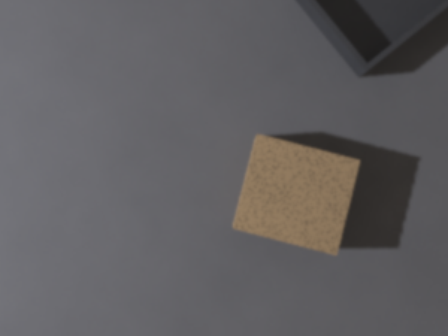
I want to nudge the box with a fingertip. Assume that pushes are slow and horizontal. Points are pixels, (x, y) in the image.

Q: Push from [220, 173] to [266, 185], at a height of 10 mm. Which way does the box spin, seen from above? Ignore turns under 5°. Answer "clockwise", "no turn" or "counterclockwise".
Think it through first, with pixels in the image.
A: In the image, it goes mostly right.
The center of mass is at [294, 193].
The push's line passes through the center of mass.
Pushing right, through the center of mass, slides it with almost no turn.
Answer: no turn
